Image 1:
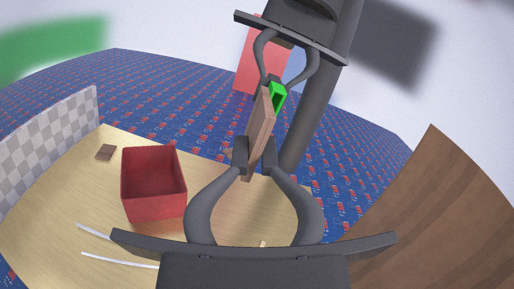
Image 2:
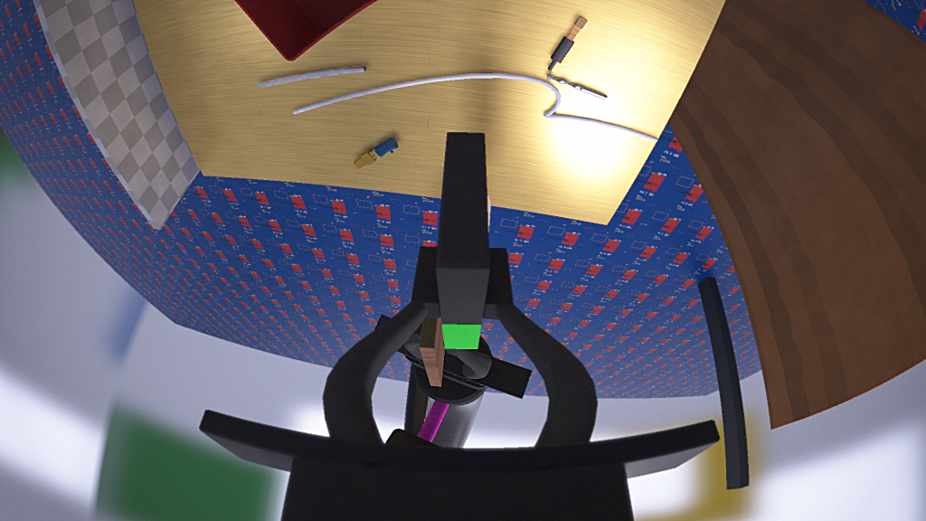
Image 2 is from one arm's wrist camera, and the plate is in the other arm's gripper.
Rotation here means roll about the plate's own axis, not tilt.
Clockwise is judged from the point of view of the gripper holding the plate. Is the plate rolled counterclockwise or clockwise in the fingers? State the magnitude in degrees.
Clockwise, 18°
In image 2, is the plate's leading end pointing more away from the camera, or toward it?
Toward
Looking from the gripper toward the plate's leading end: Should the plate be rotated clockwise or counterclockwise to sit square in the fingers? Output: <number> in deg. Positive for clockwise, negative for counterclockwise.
-18
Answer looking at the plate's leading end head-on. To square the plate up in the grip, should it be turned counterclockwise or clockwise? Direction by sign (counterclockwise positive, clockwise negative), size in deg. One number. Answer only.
-18
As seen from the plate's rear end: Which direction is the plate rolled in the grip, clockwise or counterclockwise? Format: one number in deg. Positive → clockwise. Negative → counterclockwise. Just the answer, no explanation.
18
